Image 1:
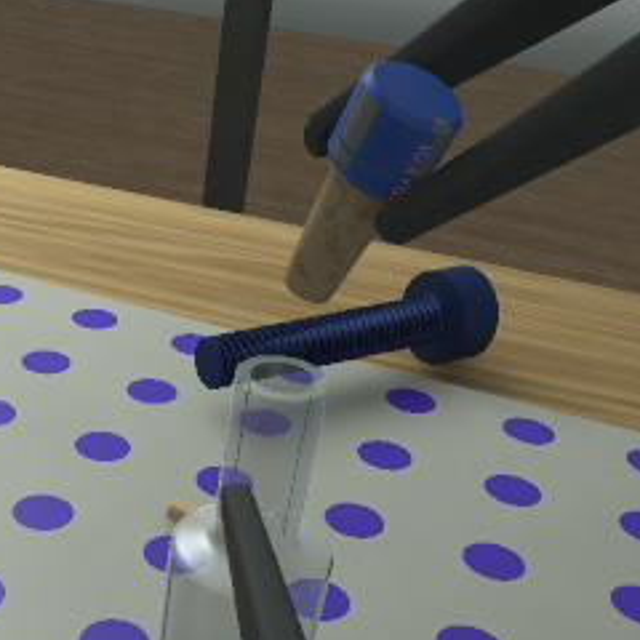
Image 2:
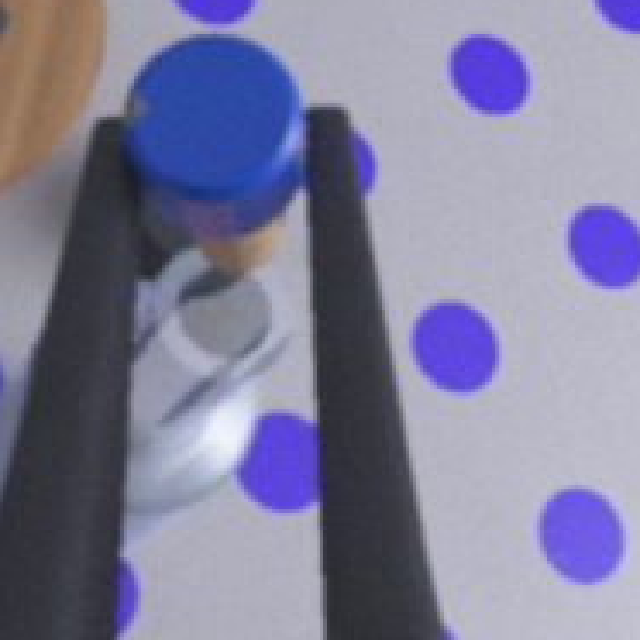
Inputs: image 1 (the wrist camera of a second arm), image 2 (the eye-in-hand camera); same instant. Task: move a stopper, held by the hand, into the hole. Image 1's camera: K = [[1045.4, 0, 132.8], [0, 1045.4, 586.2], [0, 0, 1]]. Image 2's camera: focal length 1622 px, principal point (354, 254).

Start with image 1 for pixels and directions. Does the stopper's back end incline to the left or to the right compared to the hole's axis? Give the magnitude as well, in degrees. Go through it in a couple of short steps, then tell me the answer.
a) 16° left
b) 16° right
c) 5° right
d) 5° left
Lower end at (307, 284)
30 mm back along its center line: (391, 137)
If it were straight, that would be at (341, 105)
The difference has a component of 54.8 px to the right
At about 6.43 px/mm, that's 54.8 / 6.43 = 8.5 mm
Its back end leans asin(8.5 / 30) = 16° that way, so its lower end points to the left
So: b
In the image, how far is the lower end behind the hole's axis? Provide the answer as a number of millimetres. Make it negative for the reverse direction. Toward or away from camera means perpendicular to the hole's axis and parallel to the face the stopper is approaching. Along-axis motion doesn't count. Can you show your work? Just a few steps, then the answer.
Image 1: lower end at (307, 284), hole at (282, 377)
Image 2: lower end at (238, 234), hole at (224, 311)
Let g be the gap along the axis, d the offset away from image 1's camera, and s the offset to the right in image 1
s ≈ 1.6 mm
In image 1 it looks 16.6 mm out along the axis: 0.89 g + 0.46 d = 16.6
In image 2 it looks -5.0 mm across the axis (right is positive): 1.0 d - 0.03 s = -5.0
Solving: g = 21.2 mm, d = -5.0 mm
So: -5.0
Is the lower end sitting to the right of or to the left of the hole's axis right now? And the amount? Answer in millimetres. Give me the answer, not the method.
right, 1.6 mm
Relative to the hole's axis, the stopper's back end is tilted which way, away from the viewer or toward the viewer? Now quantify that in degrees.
toward, 13°
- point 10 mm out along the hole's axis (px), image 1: (290, 329)
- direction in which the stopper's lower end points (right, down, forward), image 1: [-0.30, 0.53, 0.79]
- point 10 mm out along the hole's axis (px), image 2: (248, 286)
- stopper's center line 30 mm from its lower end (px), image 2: (218, 141)
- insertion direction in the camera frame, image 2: [-0.36, 0.33, 0.87]
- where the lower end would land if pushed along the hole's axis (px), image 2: (189, 291)
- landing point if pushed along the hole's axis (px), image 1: (288, 390)
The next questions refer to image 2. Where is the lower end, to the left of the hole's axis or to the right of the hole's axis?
left
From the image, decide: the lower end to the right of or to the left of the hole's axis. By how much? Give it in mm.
left, 4.8 mm
